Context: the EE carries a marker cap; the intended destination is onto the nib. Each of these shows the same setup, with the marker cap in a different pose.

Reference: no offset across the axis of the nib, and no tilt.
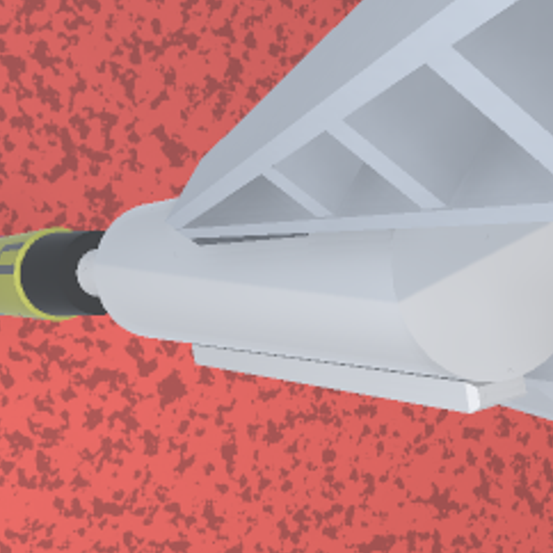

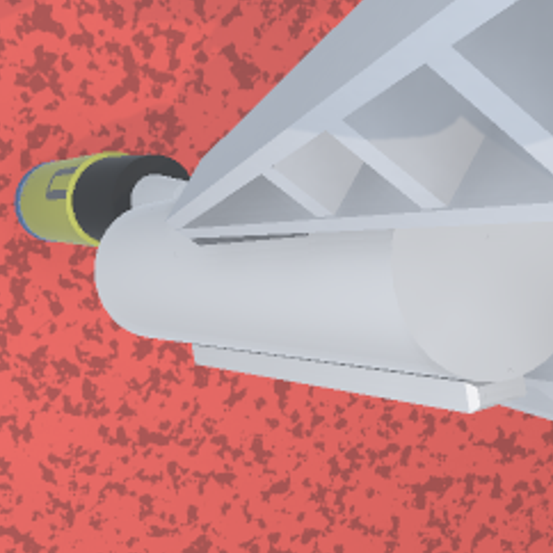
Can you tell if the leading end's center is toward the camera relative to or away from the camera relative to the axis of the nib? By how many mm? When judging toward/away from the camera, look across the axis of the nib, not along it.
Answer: Toward, 5.1 mm
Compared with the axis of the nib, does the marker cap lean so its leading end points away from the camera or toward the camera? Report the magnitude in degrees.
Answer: Toward, 4°

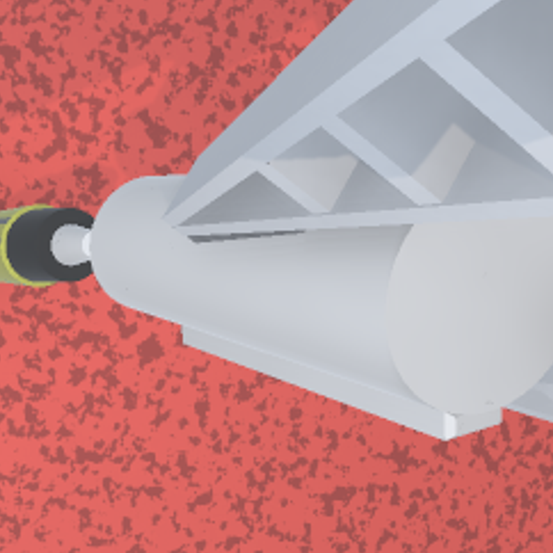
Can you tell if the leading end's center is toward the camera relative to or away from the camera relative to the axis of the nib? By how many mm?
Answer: Toward, 3.0 mm
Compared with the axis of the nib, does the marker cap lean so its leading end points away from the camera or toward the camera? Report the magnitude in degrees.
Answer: Toward, 2°

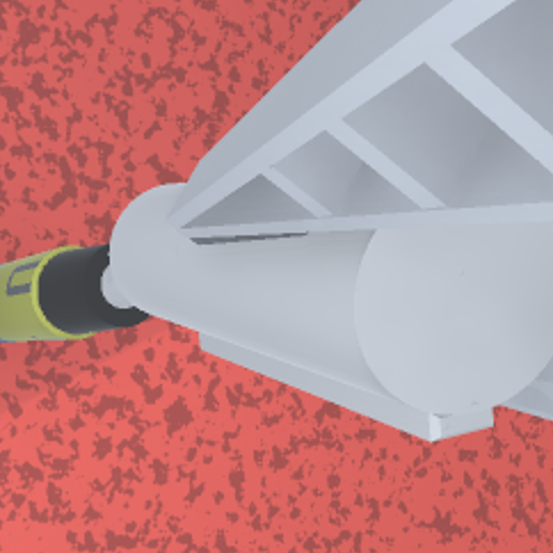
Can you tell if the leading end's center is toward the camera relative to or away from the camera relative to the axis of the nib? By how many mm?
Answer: Toward, 1.0 mm
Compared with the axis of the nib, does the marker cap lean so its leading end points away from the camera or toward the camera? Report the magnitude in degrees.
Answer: Away, 11°

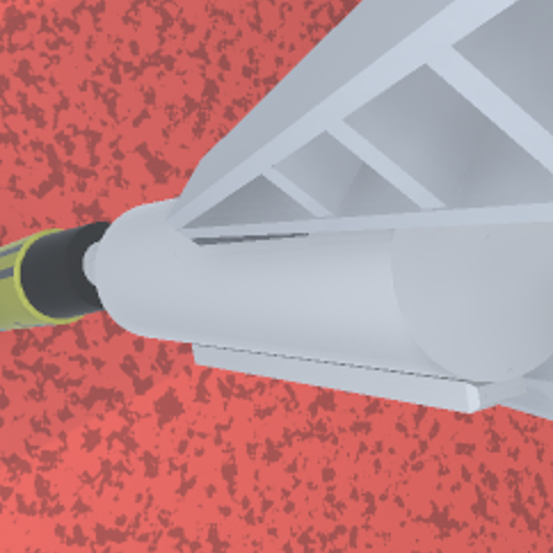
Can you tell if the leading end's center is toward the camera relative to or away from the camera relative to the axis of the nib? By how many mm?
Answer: Toward, 0.5 mm
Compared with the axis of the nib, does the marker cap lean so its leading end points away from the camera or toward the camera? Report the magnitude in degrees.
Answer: Away, 4°

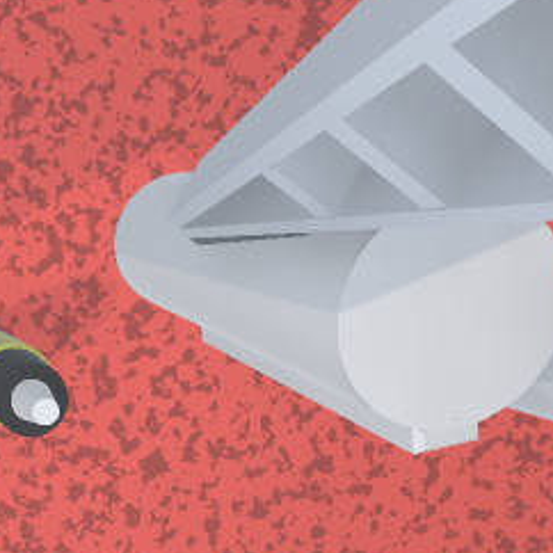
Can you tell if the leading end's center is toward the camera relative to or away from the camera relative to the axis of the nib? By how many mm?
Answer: Away, 4.2 mm
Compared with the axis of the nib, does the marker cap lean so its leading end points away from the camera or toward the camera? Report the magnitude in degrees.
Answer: Toward, 3°

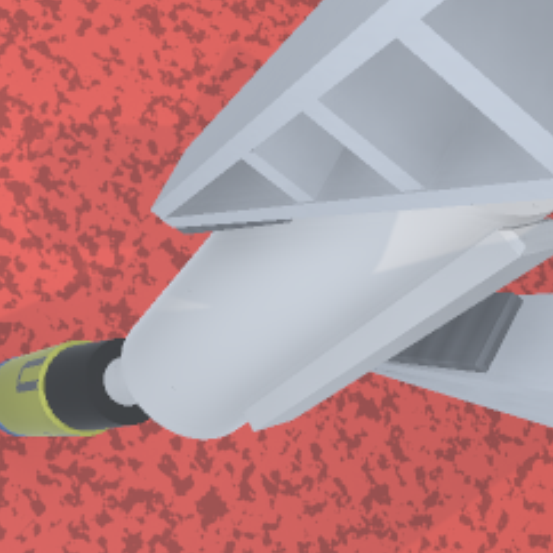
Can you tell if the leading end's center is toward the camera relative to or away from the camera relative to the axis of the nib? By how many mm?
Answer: Toward, 0.1 mm
